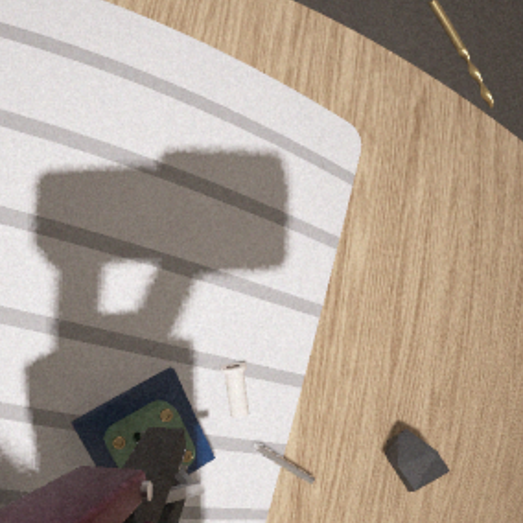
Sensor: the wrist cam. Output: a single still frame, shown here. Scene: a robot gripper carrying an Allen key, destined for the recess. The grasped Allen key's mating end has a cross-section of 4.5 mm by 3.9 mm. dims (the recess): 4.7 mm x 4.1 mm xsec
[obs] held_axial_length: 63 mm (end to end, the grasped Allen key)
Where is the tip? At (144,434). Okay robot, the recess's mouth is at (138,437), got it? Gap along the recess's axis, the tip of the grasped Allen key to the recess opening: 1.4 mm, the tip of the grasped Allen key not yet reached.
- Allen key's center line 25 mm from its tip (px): (160,453)
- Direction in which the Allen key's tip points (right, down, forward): [-0.51, -0.14, 0.85]
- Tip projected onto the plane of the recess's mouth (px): (143,434)
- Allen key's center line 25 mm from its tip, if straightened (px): (162,454)
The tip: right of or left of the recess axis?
Right
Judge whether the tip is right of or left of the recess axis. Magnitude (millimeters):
2.4 mm right
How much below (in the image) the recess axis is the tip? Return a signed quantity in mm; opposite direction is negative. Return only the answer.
-1.2
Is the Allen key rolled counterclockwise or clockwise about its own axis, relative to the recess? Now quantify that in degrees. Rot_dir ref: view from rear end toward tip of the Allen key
Hard to tell from this view: somewhere between 29 degrees clockwise and 15 degrees counterclockwise. I'd look again from closer, or from another side.
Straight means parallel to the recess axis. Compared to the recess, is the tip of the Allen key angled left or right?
Right.
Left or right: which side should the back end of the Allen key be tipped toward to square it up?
Right
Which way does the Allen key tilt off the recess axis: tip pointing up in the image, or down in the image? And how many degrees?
1 degree down
